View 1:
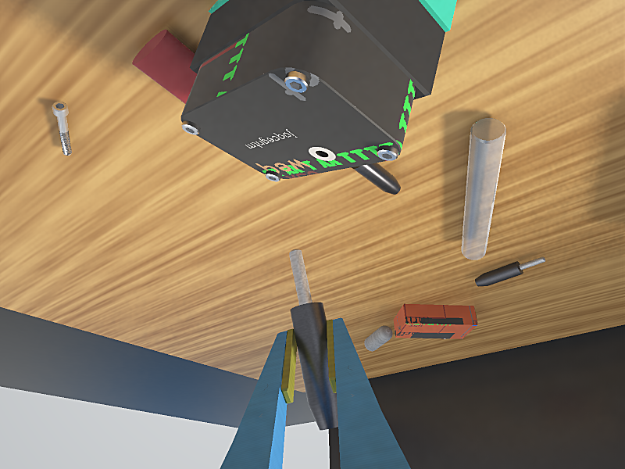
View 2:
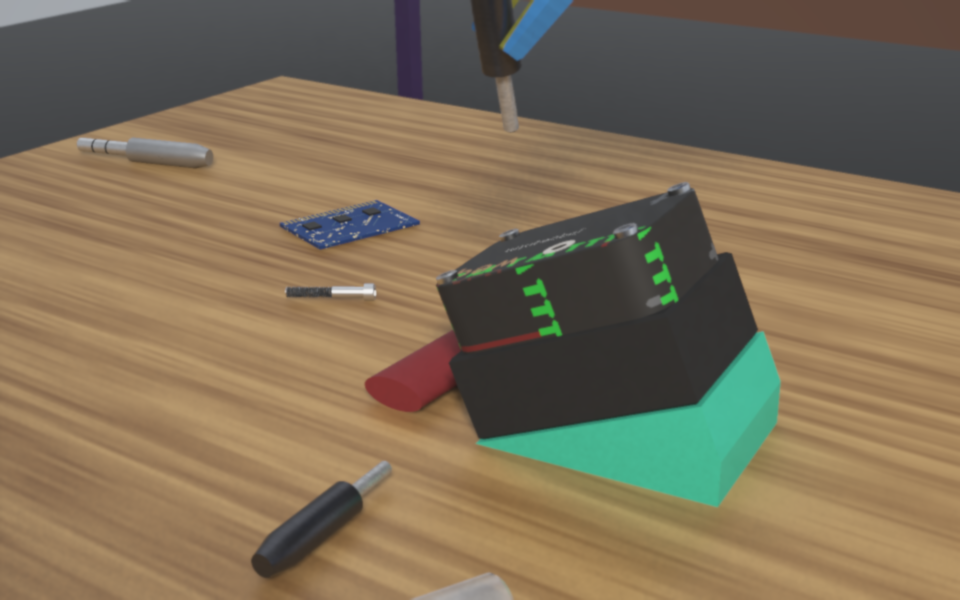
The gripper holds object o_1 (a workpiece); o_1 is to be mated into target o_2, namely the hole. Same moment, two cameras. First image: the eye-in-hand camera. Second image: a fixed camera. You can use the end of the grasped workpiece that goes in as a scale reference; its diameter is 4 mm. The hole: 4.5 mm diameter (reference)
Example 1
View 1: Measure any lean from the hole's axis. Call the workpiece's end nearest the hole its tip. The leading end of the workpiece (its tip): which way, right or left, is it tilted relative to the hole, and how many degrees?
Left, 26°
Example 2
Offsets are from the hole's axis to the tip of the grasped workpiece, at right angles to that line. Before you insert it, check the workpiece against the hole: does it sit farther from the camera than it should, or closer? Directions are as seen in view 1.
Farther
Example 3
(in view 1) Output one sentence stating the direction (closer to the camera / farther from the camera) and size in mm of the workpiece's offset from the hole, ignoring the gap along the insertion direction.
The workpiece is 1 mm farther from the camera.
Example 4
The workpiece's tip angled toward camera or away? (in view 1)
away
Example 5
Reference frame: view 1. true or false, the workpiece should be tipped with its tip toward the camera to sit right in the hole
true
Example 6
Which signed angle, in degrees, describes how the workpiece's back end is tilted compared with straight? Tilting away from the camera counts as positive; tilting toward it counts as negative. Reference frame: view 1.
-8°
